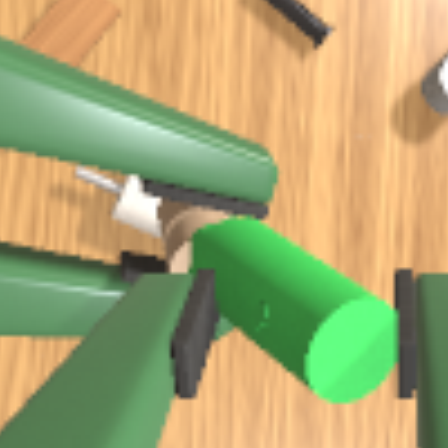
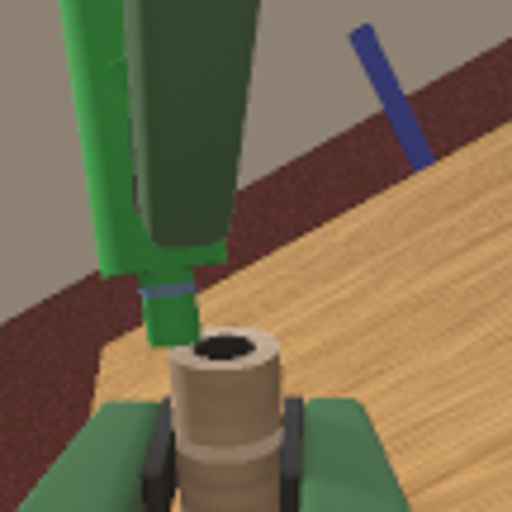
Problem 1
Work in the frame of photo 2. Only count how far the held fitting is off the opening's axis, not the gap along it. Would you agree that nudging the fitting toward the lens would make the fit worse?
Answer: Yes
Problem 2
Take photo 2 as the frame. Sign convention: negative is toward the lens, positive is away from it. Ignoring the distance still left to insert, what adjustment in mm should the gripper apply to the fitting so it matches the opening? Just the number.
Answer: 1.4
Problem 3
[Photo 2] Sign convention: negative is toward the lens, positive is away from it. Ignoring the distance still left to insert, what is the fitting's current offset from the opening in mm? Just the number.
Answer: -1.4
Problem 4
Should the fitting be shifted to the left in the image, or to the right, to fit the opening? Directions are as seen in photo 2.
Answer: It should be shifted to the right.
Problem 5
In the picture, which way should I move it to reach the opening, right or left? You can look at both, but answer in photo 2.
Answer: right
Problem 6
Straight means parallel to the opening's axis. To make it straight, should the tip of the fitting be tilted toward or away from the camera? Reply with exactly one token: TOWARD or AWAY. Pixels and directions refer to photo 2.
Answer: AWAY
